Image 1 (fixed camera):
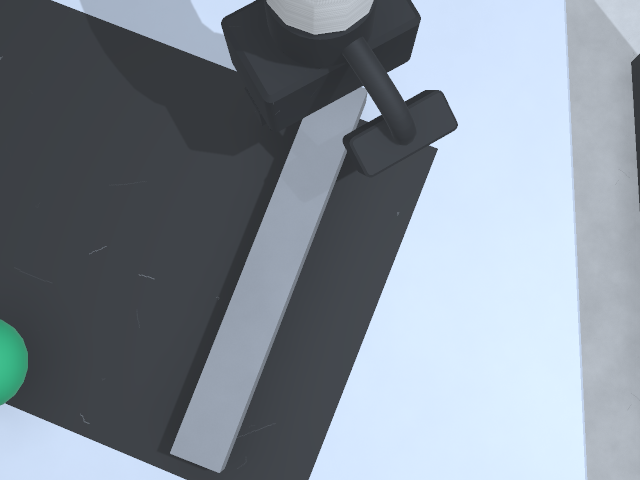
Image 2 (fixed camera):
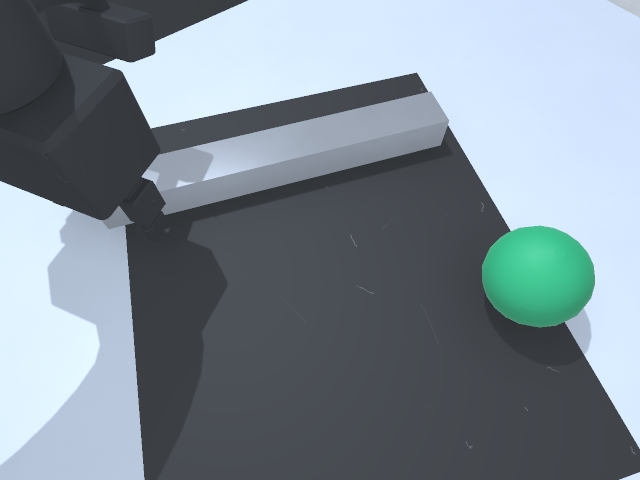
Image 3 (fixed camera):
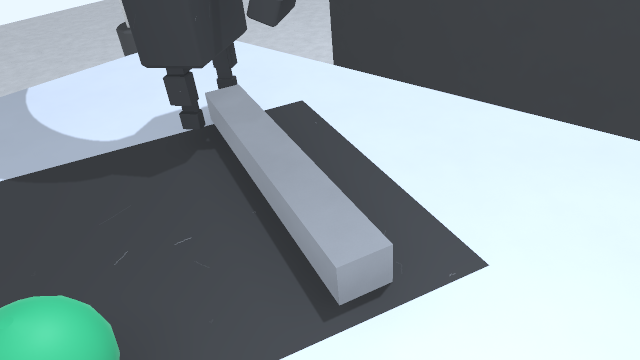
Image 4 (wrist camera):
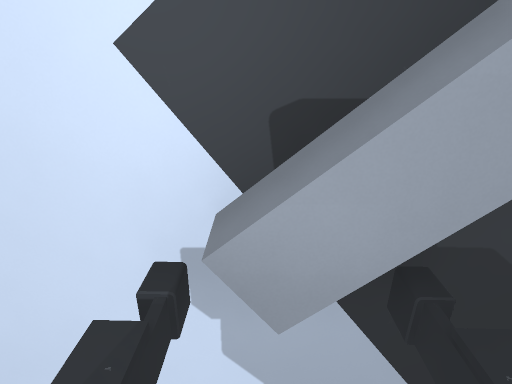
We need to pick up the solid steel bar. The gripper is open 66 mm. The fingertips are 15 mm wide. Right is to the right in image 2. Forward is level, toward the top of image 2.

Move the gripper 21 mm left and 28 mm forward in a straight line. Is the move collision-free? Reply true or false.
false
